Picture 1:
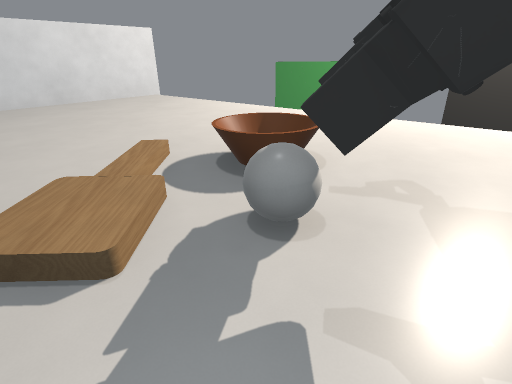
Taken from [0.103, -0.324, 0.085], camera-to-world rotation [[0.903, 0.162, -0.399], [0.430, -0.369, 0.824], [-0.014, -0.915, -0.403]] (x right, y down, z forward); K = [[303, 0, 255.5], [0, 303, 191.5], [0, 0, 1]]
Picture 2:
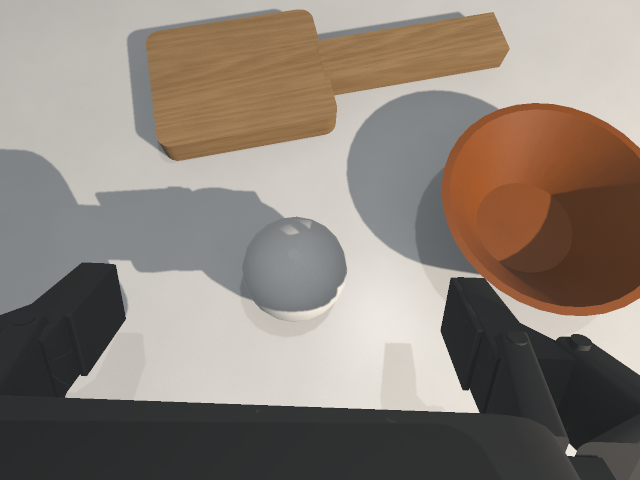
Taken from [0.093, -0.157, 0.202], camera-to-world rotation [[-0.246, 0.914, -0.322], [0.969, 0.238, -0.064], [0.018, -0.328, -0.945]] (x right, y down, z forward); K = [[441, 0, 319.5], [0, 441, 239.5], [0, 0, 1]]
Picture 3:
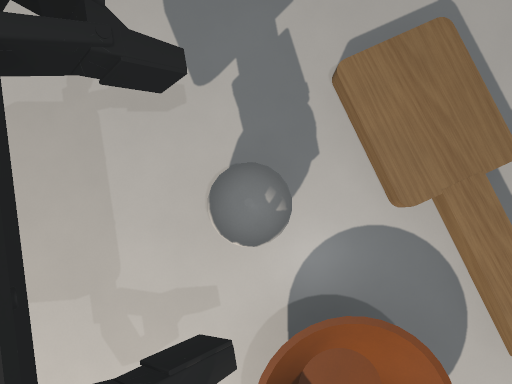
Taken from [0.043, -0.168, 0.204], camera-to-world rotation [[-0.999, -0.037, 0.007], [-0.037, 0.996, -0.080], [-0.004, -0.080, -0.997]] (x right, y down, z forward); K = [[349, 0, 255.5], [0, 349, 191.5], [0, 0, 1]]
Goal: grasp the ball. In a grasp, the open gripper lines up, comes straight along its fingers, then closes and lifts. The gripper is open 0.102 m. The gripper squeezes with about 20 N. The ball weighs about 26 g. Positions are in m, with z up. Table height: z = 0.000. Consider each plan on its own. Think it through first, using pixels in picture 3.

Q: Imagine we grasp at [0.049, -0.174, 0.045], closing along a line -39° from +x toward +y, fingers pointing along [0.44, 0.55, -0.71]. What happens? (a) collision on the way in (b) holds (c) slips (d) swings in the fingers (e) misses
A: Open fingertips: [161, 134] and [331, 280]
Their height above the table: 0.045 m
Way in: clear.
The fingers overlap it by 0.005 m from their tips.
They meet a corner or a slope.
That's too steep for friction to hold.
Answer: c

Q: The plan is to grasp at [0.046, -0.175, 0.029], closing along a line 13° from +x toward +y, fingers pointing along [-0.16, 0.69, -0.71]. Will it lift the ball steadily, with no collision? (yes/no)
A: Open fingertips: [151, 224] and [351, 187]
Their height above the table: 0.029 m
Way in: clear.
The fingers overlap it by 0.018 m from their tips.
Width at the pads: 0.041 m
Once gripped, the pads press on it about 15° from head-on.
Weight: about 26 g
Center of mass: [249, 204]
The pads can hold that.
Answer: yes

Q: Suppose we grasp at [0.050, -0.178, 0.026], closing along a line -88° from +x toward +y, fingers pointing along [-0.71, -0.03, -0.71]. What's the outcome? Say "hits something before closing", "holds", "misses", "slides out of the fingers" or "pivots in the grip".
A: Open fingertips: [244, 101] and [244, 300]
Their height above the table: 0.026 m
Way in: clear.
The fingers overlap it by 0.017 m from their tips.
Width at the pads: 0.042 m
Once gripped, the pads press on it about 15° from head-on.
Weight: about 26 g
Center of mass: [249, 204]
The pads can hold that.
Answer: holds

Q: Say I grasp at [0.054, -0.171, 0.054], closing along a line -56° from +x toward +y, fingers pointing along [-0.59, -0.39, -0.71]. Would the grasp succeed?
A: Open fingertips: [171, 114] and [294, 316]
Their height above the table: 0.054 m
Way in: clear.
Between the pads: nothing. They close 0.008 m short of it.
Answer: No.

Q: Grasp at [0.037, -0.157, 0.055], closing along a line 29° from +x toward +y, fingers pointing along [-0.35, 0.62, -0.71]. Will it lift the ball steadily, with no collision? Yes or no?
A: Open fingertips: [161, 303] and [375, 191]
Their height above the table: 0.055 m
Way in: clear.
Between the pads: nothing. They close 0.008 m to the side of it.
Answer: No

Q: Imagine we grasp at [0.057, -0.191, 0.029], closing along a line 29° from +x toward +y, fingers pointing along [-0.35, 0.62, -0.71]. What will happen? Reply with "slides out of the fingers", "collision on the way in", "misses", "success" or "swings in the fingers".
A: Open fingertips: [140, 219] and [320, 127]
Their height above the table: 0.029 m
Way in: clear.
The fingers overlap it by 0.004 m from their tips.
They meet a corner or a slope.
That's too steep for friction to hold.
Answer: slides out of the fingers

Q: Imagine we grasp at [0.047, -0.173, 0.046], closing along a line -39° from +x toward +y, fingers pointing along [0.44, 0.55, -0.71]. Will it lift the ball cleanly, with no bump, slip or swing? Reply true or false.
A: Open fingertips: [164, 135] and [335, 282]
Their height above the table: 0.046 m
Way in: clear.
The fingers overlap it by 0.004 m from their tips.
They meet a corner or a slope.
That's too steep for friction to hold.
Answer: false
